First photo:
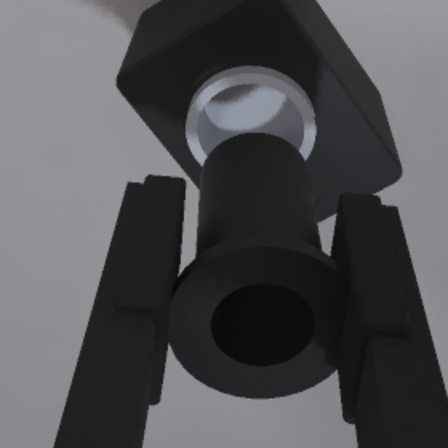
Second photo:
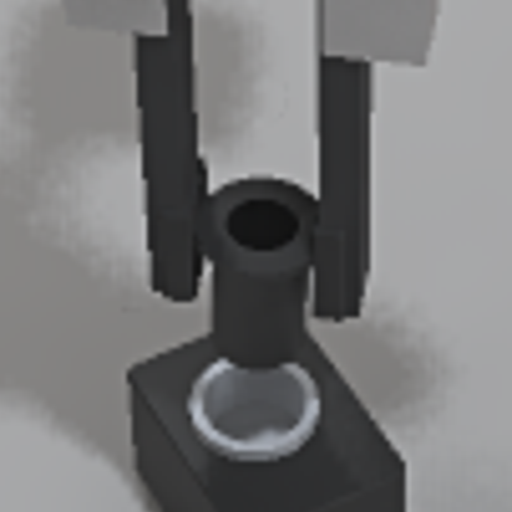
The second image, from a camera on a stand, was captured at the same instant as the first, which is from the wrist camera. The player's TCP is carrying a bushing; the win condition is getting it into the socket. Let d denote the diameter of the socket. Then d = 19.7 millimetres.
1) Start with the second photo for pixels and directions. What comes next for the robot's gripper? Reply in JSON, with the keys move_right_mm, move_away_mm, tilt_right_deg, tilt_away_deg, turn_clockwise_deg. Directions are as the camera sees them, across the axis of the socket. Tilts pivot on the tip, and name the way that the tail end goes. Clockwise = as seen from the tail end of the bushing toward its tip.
{"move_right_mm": -1.1, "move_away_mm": -1.8, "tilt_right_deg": -3, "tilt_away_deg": 0, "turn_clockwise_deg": 0}
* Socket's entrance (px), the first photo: x=250, y=131
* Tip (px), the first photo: x=254, y=179
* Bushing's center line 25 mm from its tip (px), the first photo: x=261, y=302
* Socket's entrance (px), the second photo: x=254, y=401
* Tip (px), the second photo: x=258, y=334
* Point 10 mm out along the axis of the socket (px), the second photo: x=253, y=366
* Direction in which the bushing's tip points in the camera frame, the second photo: [-0.03, 0.69, 0.72]
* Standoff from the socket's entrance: 17 mm
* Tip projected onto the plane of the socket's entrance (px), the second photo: x=260, y=394
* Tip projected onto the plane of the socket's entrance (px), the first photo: x=255, y=122
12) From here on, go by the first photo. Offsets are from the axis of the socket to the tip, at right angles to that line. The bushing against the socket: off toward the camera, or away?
toward the camera
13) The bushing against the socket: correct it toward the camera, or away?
away
